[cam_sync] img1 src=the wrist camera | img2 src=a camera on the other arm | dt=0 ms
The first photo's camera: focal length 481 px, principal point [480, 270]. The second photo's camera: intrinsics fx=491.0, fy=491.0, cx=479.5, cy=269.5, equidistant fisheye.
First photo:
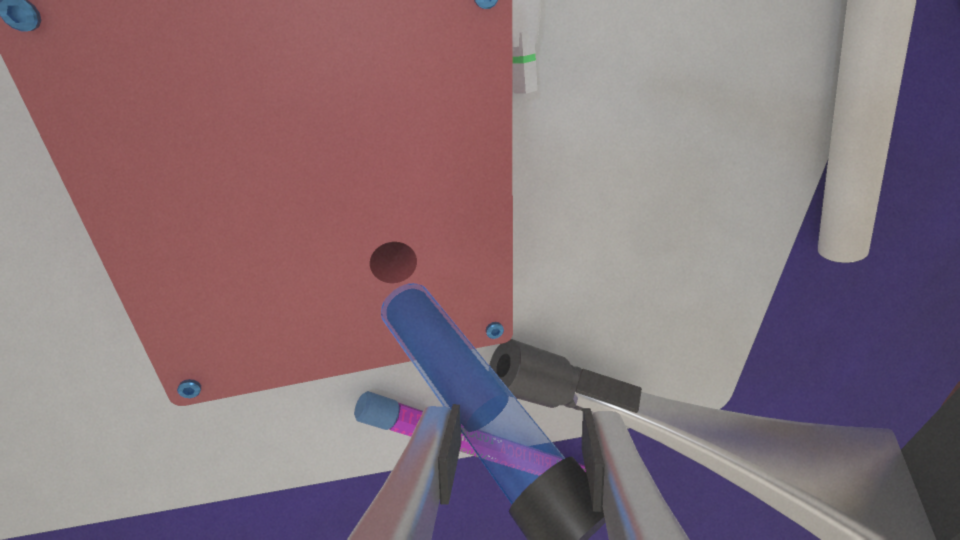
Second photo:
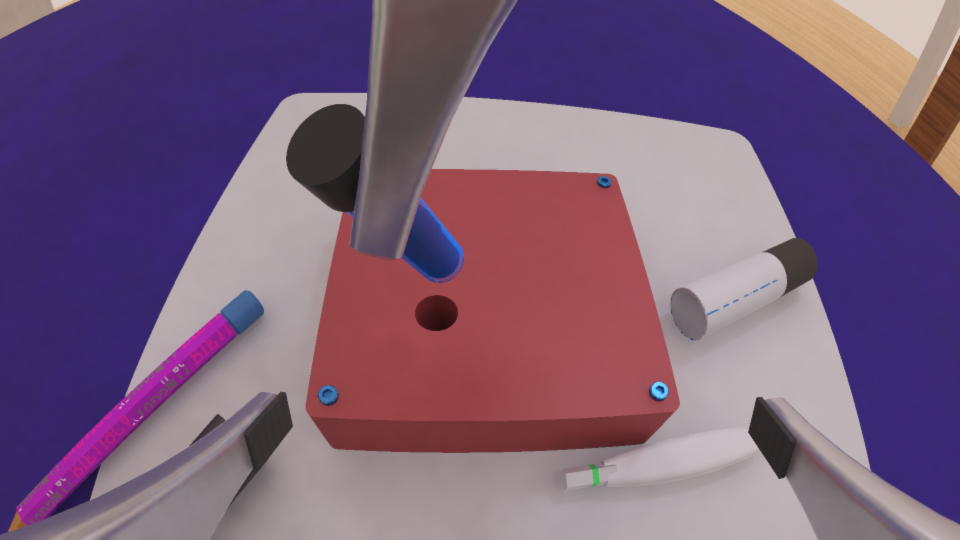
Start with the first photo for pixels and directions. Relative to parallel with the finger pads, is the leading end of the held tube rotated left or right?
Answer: Left

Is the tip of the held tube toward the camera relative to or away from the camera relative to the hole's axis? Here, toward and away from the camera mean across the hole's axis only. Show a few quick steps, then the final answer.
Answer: The first photo: leading end at [402, 301], hole at [393, 262]
The second photo: leading end at [442, 261], hole at [436, 312]
Let g be the gap along the axis, d the offset away from the first photo's camera, and s the offset to the right in the first photo
s ≈ 0.1 mm
In the first photo it looks 8.0 mm out along the axis: 0.47 g + 0.88 d = 8.0
In the second photo it looks 11.5 mm out along the axis: 0.56 g - 0.83 s = 11.5
Solving: g = 20.7 mm, d = -2.0 mm
Answer: Toward

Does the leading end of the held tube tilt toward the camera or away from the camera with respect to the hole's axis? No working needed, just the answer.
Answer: Toward

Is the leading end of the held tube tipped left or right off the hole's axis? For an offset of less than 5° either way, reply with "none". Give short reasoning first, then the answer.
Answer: Leading end at [402, 301]
50 mm back along its center line: [571, 524]
If it were straight, that would be at [456, 533]
The difference has a component of 126.3 px right
At about 7.68 px/mm, that's 126.3 / 7.68 = 16.4 mm
Its tail end leans asin(16.4 / 50) = 19° that way, so its leading end points left
Answer: Left
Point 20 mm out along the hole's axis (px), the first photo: [403, 307]
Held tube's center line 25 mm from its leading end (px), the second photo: [400, 219]
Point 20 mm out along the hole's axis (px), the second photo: [433, 263]
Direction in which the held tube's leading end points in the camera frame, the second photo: [0.24, 0.29, 0.93]
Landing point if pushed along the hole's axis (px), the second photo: [444, 312]
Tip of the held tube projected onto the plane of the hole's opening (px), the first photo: [392, 255]
